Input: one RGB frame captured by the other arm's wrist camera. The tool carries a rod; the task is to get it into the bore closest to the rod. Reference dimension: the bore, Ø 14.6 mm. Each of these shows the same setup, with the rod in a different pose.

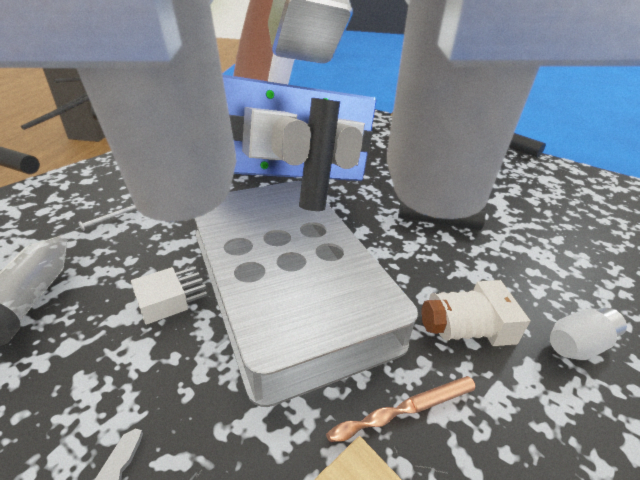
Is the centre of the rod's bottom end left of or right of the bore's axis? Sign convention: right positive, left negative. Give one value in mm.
-1.2
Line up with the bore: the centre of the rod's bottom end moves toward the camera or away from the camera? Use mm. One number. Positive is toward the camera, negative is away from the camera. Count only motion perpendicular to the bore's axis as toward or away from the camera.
3.0
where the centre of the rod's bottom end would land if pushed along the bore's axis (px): (311, 226)

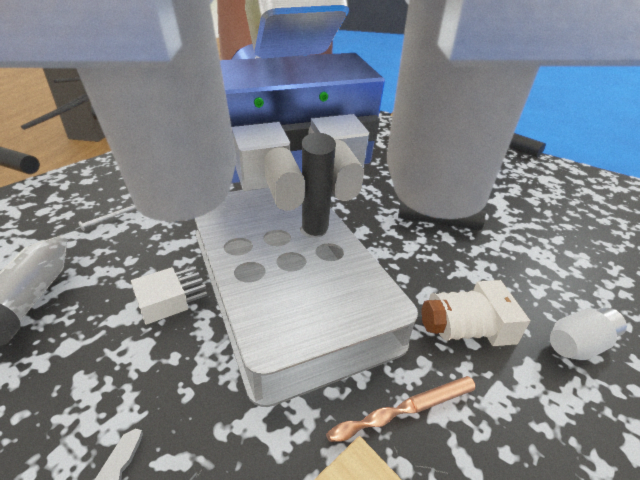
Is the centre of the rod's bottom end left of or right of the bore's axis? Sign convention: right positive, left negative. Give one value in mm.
0.9
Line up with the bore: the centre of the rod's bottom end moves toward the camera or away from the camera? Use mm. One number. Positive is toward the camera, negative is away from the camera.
-2.4
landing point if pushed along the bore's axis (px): (314, 232)

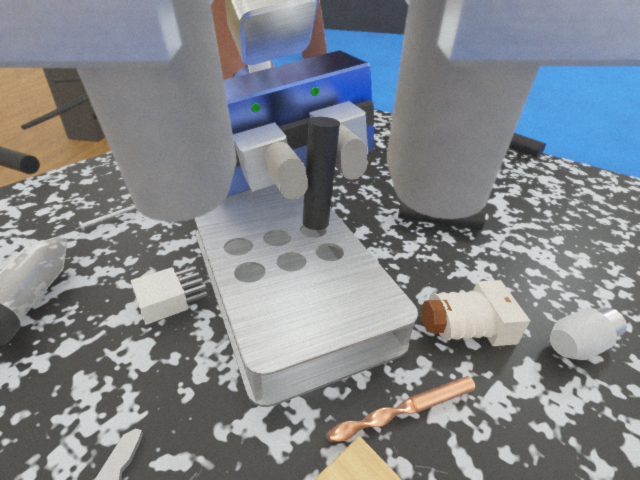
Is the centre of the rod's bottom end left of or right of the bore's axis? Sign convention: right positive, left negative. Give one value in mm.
1.0
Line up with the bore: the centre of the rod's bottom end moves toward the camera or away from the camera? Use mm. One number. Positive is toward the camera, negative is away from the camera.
-1.2
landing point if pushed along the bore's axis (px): (315, 231)
